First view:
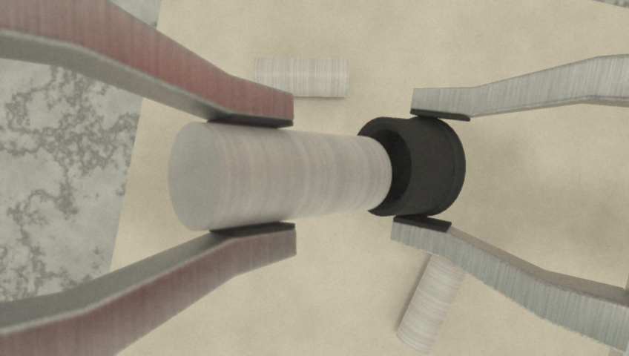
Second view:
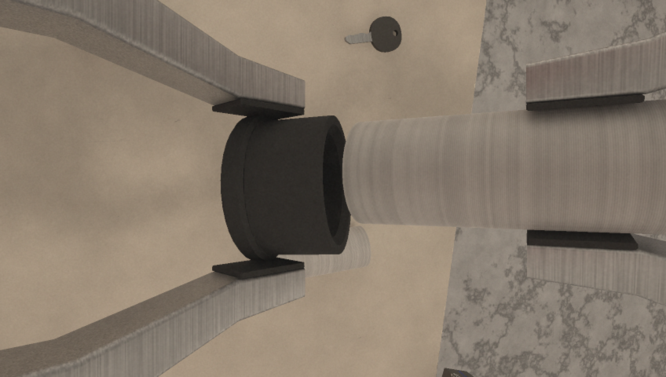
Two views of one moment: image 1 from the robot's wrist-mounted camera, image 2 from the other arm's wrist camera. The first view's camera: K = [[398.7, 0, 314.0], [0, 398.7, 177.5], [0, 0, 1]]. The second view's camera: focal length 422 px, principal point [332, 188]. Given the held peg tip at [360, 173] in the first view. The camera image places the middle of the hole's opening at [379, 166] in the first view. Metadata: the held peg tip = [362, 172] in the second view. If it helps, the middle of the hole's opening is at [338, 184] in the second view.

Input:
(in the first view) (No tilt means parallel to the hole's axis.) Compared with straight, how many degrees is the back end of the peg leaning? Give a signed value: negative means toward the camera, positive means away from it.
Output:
-12°

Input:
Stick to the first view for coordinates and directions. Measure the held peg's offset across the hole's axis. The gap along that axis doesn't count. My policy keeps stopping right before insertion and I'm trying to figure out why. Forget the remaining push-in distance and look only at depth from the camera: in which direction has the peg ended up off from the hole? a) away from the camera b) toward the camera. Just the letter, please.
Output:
a
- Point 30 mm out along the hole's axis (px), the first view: [310, 167]
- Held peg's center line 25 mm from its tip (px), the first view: [311, 174]
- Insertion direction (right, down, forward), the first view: [0.84, -0.02, 0.54]
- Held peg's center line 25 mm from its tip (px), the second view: [459, 171]
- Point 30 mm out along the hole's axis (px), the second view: [456, 179]
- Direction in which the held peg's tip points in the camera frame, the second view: [-0.90, 0.00, 0.43]
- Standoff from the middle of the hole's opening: 6.3 mm
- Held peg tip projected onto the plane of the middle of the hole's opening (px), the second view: [340, 174]
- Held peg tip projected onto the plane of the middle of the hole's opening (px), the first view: [373, 173]

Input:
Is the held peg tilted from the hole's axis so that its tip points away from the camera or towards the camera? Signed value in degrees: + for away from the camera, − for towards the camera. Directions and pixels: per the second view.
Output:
12

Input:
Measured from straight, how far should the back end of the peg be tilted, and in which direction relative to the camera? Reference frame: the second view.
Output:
12°, away from the camera
